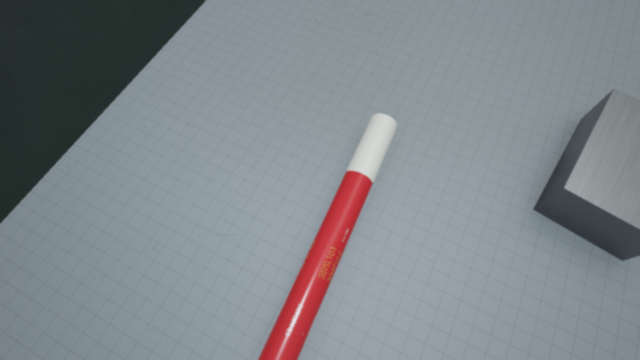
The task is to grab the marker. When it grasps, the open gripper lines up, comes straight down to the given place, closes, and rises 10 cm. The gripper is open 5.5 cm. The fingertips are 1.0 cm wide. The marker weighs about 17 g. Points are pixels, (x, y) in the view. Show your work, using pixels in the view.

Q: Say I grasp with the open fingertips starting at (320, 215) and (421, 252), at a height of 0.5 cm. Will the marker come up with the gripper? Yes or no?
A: Way in: clear.
The fingers overlap it by 1.1 cm from their tips.
Width at the pads: 1.5 cm
Once gripped, the pads press on it head-on.
Weight: about 17 g
Center of mass: (337, 226), 0.3 cm horizontally from the middle of where it's gripped
The pads can hold that.
Answer: Yes
